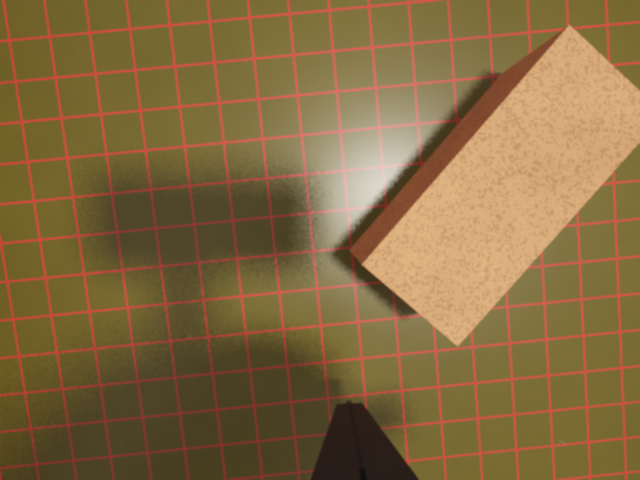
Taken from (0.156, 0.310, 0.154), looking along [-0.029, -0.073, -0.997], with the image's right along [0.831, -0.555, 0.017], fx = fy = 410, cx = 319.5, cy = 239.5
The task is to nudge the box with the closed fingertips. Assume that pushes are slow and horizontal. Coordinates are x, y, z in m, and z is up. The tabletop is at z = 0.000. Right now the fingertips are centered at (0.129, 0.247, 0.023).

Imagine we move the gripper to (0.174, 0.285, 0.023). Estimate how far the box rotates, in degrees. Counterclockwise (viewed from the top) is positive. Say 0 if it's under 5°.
-11

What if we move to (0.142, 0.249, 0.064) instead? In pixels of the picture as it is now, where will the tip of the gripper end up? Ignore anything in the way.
(409, 464)

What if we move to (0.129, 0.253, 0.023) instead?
(339, 399)
